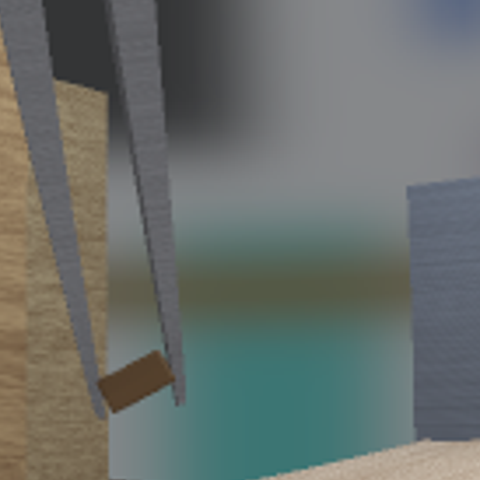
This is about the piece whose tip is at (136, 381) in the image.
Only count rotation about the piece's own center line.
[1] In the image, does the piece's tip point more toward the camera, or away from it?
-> toward
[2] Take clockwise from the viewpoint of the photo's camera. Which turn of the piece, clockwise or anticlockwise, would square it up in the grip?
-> clockwise
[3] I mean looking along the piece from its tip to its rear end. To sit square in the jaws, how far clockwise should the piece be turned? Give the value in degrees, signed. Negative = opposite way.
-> 18.9
